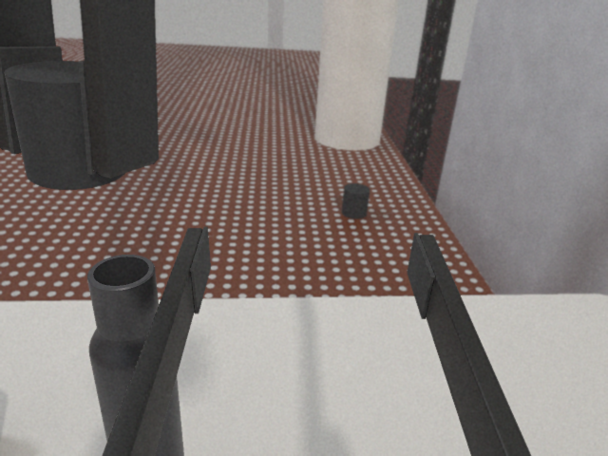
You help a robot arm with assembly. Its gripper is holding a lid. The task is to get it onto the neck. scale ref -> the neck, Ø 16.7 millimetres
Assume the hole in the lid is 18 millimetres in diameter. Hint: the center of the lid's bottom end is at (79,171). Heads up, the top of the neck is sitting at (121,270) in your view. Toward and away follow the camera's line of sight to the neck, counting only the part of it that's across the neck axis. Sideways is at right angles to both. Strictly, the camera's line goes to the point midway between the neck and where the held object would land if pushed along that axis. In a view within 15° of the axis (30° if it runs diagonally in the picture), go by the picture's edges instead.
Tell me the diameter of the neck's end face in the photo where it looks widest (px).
68
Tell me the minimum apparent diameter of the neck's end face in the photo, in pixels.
34
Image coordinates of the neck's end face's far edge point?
(118,254)
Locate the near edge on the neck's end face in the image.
(125,288)
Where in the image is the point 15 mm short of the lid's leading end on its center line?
(68,105)
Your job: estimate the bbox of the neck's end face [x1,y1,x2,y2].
[87, 253, 154, 289]
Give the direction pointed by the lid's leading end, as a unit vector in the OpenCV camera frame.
[-0.08, 0.87, 0.48]
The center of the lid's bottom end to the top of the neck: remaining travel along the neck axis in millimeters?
28.7 mm
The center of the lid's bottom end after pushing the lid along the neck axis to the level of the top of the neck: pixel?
(97,275)
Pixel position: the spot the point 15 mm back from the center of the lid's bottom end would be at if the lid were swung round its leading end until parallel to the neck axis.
(67,105)
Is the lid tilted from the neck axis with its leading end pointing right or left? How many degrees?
1° left
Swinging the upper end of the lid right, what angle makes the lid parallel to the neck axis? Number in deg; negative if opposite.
-1
